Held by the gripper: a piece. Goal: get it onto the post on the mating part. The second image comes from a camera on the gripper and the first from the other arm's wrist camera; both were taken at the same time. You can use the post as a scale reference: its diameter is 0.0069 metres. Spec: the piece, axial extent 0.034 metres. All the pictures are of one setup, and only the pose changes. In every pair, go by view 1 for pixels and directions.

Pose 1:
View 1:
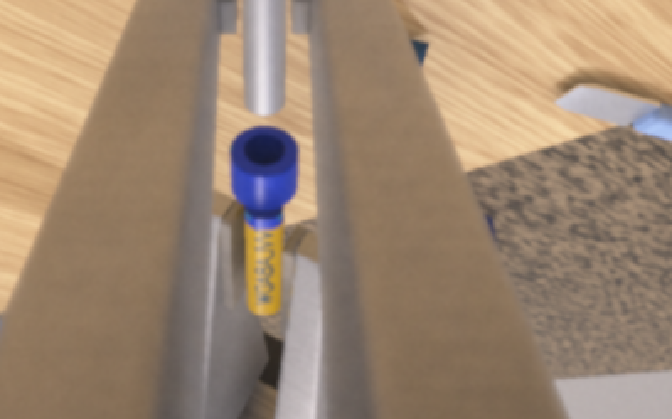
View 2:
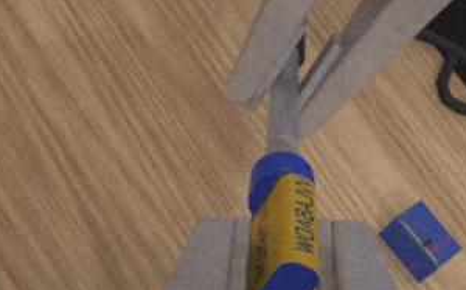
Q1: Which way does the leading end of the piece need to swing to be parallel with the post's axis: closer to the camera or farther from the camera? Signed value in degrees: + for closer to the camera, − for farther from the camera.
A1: 0
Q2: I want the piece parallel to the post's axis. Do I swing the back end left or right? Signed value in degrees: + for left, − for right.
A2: 0
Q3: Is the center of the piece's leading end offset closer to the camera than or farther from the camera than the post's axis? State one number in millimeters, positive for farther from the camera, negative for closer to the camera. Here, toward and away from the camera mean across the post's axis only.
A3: 0
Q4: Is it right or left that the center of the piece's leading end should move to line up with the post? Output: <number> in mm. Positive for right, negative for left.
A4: 0
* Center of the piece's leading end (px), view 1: (264, 149)
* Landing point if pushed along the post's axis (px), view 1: (264, 100)
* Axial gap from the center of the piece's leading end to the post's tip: 11 mm

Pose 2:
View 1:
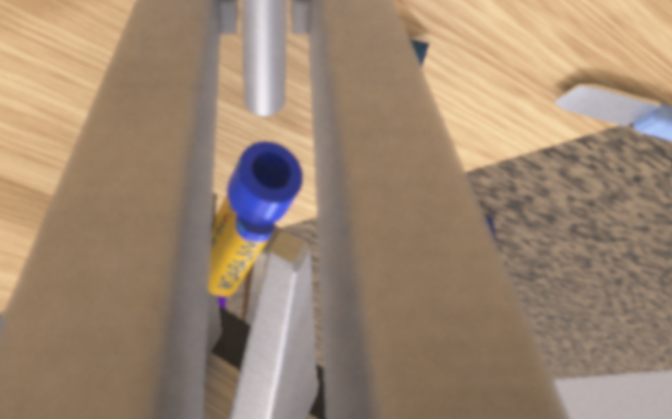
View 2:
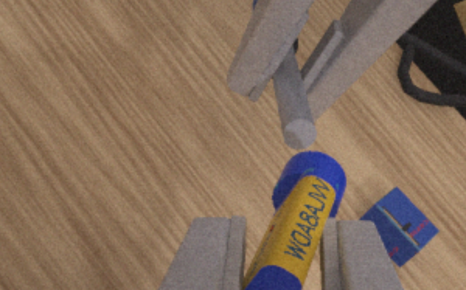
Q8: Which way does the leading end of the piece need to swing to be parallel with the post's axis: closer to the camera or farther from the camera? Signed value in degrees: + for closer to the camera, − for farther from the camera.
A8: -11
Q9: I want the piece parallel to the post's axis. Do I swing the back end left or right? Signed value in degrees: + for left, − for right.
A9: -17
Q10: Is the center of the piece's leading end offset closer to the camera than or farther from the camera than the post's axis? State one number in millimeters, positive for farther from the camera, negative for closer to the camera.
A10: 0
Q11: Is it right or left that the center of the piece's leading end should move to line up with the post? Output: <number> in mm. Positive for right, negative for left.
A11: -1
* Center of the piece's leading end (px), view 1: (271, 170)
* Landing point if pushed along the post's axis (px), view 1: (272, 100)
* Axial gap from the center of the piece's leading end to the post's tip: 16 mm
